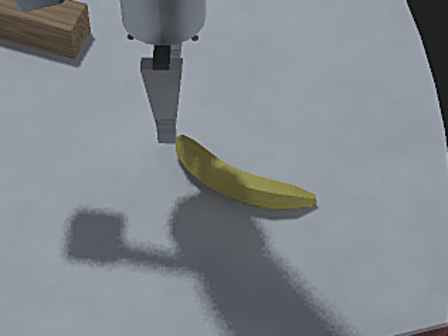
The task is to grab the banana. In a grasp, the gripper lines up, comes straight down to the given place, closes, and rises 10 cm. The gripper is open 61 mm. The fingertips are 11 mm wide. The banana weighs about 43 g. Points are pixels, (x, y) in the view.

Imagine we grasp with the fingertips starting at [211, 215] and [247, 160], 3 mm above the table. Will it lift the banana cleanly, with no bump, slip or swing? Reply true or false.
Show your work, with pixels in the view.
Way in: clear.
The fingers overlap it by 20 mm from their tips.
Width at the pads: 27 mm
Once gripped, the pads press on it head-on.
Weight: about 43 g
Center of mass: [235, 178], 5 mm horizontally from the middle of where it's gripped
The pads can hold that.
Answer: true
